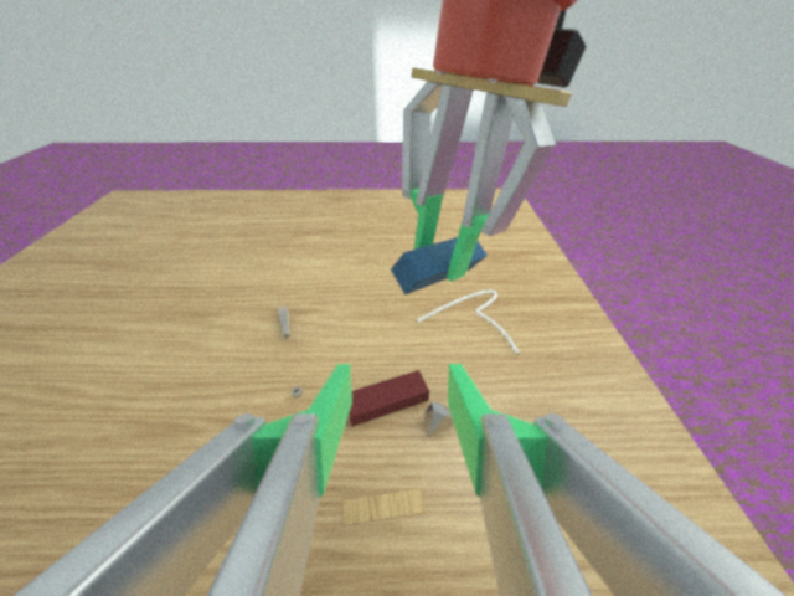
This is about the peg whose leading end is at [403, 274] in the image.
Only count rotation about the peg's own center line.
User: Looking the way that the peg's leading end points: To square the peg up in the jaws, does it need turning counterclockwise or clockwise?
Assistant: Clockwise

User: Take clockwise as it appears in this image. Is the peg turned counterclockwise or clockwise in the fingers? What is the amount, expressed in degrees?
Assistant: Clockwise, 30 degrees
